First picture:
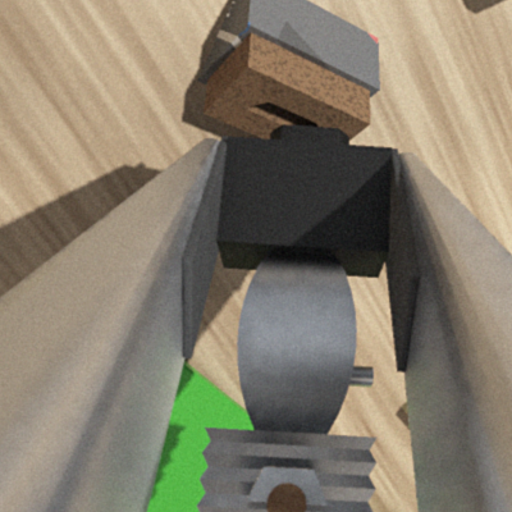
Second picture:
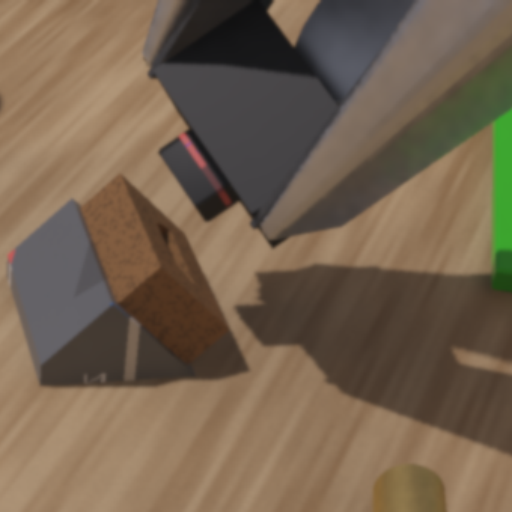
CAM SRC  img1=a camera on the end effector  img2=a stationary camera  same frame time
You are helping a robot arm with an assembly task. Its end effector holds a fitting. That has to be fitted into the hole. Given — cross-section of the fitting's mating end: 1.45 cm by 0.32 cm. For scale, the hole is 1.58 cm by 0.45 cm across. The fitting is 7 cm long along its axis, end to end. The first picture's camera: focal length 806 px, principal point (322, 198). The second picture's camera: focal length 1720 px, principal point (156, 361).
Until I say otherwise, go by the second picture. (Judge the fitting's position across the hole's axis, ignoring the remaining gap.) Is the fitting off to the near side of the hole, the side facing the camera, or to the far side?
near
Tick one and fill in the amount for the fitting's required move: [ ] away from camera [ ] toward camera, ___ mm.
Away from camera, 4.7 mm
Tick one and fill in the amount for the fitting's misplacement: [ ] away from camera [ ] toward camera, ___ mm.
Toward camera, 4.7 mm
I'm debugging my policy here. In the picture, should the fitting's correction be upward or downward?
Downward
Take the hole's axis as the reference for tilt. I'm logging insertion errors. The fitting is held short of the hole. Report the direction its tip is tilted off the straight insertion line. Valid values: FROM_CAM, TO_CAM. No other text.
TO_CAM
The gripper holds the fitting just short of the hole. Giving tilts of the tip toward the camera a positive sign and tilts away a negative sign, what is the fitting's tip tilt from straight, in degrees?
+9.6°
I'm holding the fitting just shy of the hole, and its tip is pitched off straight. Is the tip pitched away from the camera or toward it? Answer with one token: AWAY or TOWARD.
TOWARD
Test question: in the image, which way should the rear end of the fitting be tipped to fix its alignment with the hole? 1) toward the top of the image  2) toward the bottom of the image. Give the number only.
1
